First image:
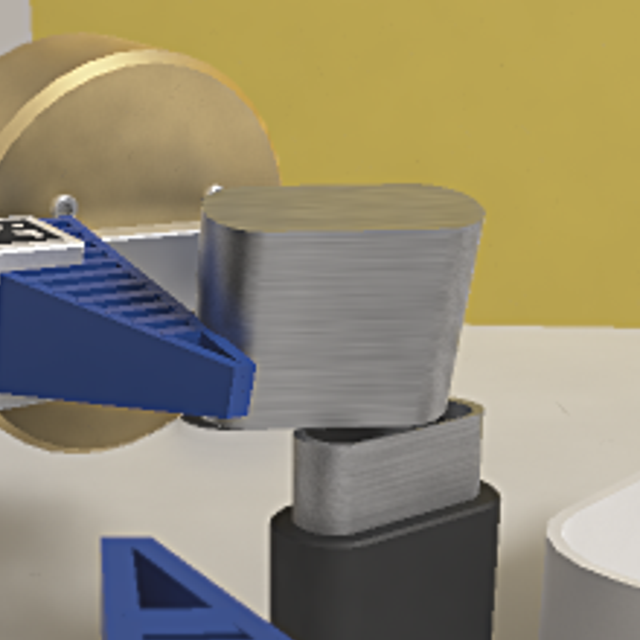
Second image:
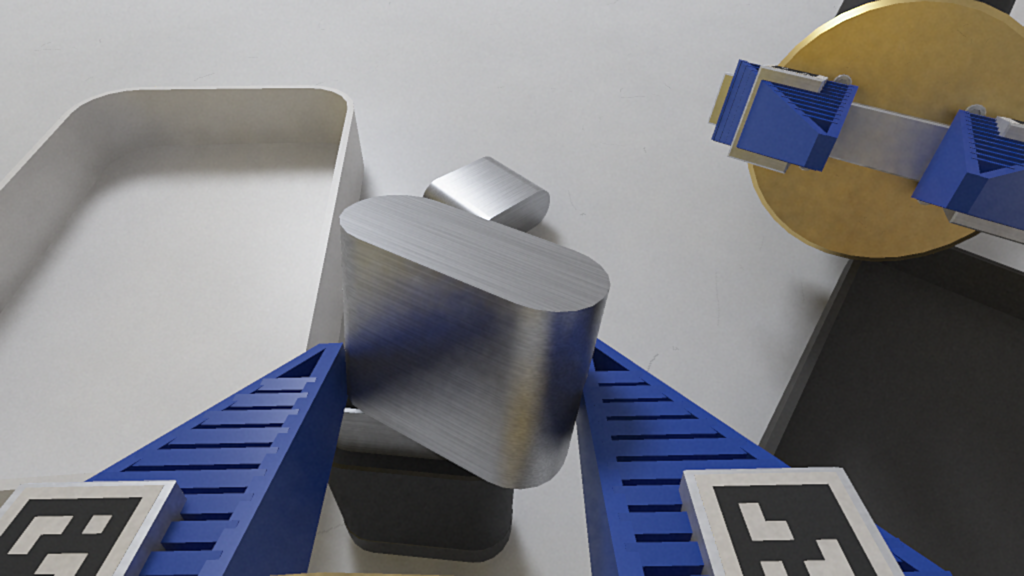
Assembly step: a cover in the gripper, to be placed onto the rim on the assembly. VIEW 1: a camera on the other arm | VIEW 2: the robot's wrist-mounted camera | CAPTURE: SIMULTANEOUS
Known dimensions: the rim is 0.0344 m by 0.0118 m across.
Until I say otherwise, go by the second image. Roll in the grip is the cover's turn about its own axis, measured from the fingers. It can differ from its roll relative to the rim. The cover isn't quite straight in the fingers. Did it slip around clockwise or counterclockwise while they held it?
It slipped around clockwise, 29.3 degrees.
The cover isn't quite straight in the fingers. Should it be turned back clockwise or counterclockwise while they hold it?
It should be turned back counterclockwise, 29.3 degrees.
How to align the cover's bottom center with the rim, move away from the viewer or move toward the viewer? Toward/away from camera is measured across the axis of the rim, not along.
Away
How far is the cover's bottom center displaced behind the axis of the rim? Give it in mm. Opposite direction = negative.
-8.8
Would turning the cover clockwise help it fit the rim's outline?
No.
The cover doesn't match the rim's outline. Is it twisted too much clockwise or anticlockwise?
clockwise
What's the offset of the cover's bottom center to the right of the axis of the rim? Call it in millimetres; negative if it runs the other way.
7.2
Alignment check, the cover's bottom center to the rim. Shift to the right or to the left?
Left
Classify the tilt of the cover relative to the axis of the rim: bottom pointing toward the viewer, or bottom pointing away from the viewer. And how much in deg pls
Toward, 12.2°
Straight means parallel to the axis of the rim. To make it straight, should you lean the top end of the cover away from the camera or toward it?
toward
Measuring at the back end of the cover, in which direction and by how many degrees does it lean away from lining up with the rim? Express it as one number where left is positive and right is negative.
-7.6°
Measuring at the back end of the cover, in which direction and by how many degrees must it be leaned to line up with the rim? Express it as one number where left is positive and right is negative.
+7.6°
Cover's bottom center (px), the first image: (316, 399)
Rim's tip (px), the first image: (389, 420)
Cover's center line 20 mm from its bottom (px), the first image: (331, 283)
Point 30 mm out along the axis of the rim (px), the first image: (396, 228)
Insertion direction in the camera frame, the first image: [0.05, 0.95, 0.31]
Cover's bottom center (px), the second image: (453, 413)
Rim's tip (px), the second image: (408, 388)
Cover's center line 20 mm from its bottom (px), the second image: (463, 316)
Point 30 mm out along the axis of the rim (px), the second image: (388, 268)
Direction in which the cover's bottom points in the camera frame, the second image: [-0.12, 0.84, 0.52]
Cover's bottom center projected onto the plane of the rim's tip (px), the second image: (454, 424)
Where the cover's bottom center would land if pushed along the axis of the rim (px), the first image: (316, 421)
